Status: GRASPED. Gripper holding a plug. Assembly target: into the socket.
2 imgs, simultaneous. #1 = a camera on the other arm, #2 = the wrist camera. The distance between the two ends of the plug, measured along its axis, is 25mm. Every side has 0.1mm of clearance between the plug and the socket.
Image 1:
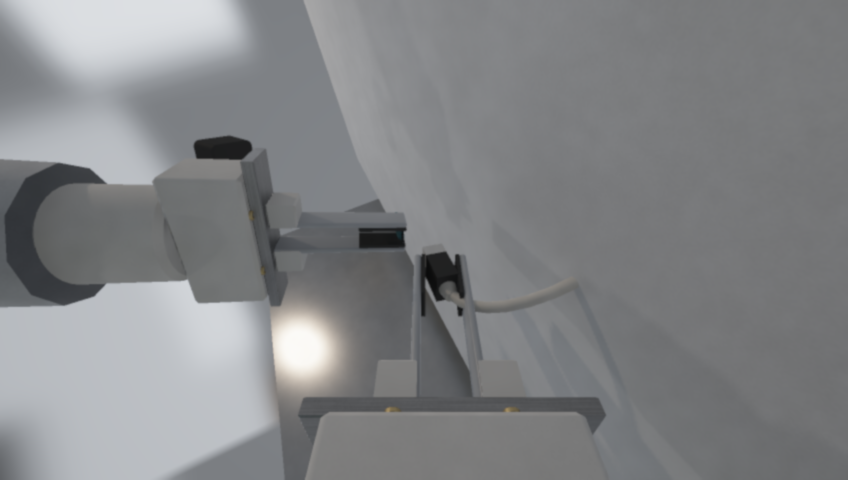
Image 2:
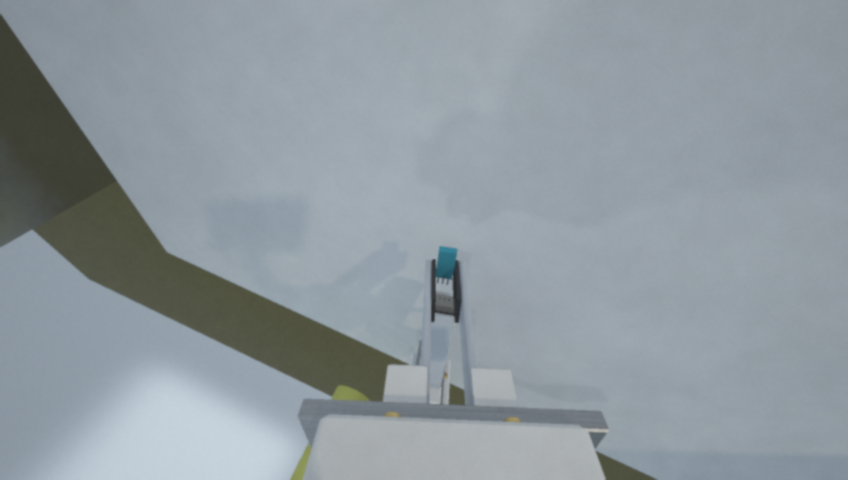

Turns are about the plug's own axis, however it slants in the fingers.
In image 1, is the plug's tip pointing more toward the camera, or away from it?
Toward
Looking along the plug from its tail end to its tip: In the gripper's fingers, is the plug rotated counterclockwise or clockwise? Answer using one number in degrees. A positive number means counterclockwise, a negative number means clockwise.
-6
